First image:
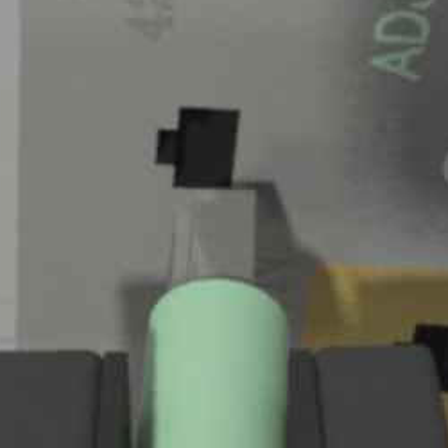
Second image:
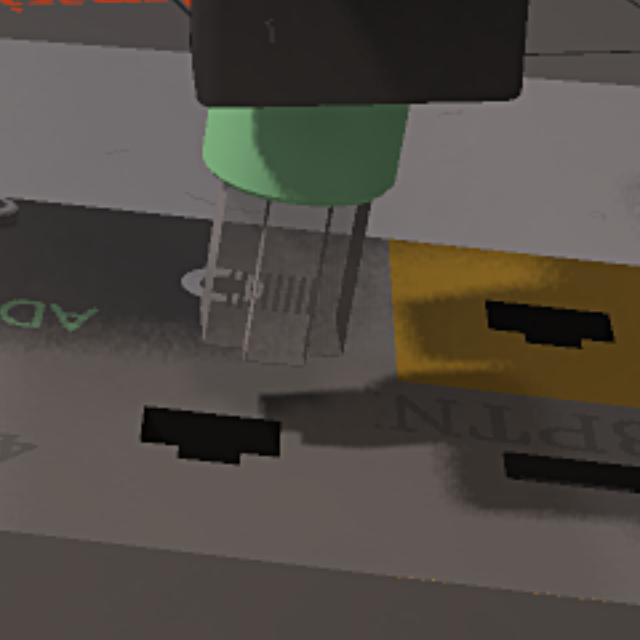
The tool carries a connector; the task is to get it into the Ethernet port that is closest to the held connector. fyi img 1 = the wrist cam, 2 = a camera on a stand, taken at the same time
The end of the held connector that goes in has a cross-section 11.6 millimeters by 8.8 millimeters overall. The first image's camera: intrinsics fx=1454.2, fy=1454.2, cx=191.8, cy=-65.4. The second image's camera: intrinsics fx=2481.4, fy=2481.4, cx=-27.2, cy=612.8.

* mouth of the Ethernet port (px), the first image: [205, 149]
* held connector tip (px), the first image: [225, 227]
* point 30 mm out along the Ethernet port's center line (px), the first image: [206, 349]
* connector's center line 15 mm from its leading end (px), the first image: [219, 331]
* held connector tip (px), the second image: [270, 334]
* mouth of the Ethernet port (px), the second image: [211, 431]
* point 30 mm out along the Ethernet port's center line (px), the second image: [255, 94]
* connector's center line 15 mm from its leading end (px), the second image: [297, 170]
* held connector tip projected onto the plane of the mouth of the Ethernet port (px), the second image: [257, 424]
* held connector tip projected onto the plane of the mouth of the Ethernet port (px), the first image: [224, 177]

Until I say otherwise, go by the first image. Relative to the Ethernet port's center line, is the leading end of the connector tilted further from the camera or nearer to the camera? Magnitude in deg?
1 degree nearer

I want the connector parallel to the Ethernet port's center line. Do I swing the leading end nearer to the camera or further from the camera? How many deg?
1 degree further

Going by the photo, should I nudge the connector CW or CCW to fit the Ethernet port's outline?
Nudge it 5° CW.

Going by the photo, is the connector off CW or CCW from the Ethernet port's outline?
It's off 5° CCW.

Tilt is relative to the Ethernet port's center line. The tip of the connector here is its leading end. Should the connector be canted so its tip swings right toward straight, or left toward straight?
Left

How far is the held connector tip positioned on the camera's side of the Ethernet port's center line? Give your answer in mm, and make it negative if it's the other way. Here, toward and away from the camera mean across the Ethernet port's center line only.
-4.1

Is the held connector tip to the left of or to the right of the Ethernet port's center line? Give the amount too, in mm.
2.0 mm right

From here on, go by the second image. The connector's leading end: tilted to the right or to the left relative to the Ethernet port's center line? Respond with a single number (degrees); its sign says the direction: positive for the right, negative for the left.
-1
